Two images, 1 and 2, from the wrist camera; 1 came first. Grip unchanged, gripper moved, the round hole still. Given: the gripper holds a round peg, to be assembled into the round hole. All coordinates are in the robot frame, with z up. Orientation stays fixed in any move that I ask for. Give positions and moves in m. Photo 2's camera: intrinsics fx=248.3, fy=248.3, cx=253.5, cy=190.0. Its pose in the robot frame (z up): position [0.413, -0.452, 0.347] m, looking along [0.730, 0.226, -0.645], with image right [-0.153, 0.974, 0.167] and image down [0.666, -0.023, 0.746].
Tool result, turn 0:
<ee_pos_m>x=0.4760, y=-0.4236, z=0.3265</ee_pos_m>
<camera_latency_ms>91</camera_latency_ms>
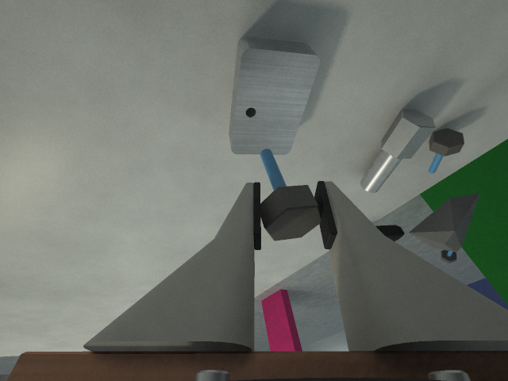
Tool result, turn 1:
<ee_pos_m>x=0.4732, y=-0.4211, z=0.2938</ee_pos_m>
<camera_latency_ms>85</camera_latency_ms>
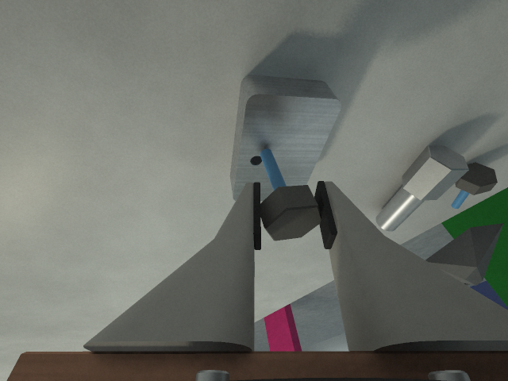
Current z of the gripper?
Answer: 0.2938
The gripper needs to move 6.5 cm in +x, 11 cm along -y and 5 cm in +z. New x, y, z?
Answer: x=0.5382, y=-0.5311, z=0.3438
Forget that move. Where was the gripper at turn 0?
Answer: x=0.4760, y=-0.4236, z=0.3265
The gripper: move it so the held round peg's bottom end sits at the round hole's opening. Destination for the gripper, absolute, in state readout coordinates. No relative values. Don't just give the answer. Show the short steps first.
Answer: Now at x=0.4732, y=-0.4211, z=0.2938
Move by x=0.0054, y=-0.0027, z=-0.0017
x: 0.4732 + 0.0054 = 0.4786
y: -0.4211 - 0.0027 = -0.4238
z: 0.2938 - 0.0017 = 0.2921
=> x=0.4786, y=-0.4238, z=0.2921
